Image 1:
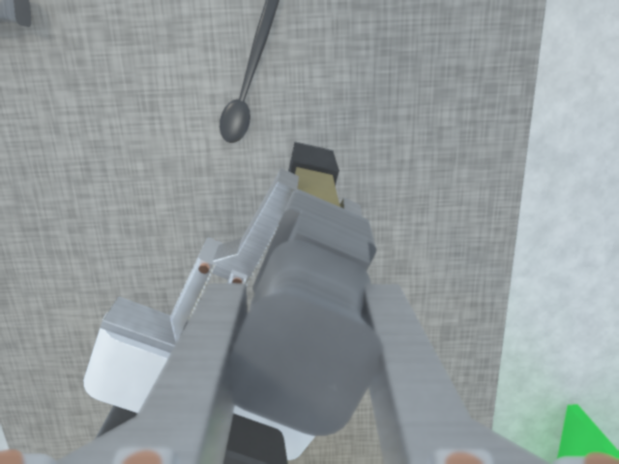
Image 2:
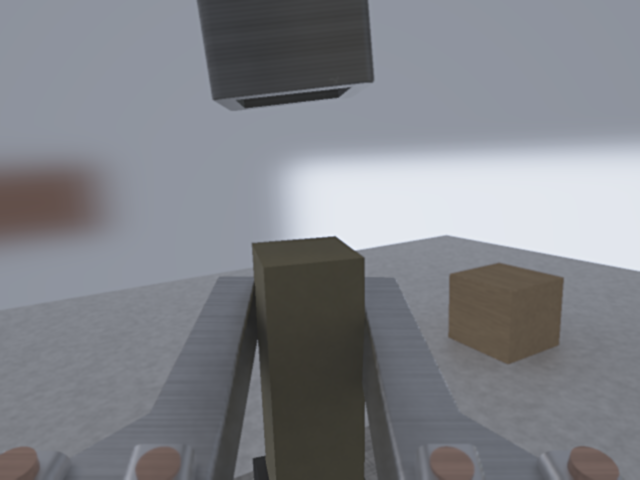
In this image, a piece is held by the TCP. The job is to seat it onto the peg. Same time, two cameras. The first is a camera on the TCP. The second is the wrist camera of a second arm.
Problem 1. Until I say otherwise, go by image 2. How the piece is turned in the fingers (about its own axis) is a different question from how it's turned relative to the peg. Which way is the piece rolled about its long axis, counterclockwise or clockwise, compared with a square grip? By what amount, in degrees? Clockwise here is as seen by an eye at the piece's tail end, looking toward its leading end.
clockwise, 23°
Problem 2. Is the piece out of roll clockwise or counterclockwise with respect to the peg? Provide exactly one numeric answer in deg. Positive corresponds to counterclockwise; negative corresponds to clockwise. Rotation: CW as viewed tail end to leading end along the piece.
-10
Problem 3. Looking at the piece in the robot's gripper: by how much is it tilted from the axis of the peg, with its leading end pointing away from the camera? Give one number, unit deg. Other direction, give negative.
-1
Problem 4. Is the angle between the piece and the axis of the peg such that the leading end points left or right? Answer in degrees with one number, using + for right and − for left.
5
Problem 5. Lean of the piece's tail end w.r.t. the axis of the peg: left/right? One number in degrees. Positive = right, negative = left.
-5
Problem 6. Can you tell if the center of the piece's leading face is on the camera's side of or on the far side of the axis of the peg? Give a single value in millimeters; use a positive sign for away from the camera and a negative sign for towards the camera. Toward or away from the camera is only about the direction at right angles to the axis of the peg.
4.6
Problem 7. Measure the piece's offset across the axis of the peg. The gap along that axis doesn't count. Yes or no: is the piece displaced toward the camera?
No
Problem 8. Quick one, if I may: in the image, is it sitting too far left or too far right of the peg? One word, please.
left
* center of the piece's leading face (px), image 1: (316, 240)
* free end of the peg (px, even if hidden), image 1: (312, 225)
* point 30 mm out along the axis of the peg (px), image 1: (313, 258)
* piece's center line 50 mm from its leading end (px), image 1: (306, 318)
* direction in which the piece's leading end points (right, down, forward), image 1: [0.07, -0.32, 0.95]
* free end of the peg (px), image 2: (303, 249)
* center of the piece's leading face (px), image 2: (292, 98)
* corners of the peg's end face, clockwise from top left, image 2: (251, 242), (335, 235), (364, 257), (263, 267)
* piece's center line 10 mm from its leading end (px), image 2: (285, 39)
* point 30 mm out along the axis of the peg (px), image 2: (297, 77)
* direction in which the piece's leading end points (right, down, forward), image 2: [0.11, 0.97, 0.23]
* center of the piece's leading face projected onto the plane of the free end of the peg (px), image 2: (298, 243)
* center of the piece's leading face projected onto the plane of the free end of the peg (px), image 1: (314, 213)
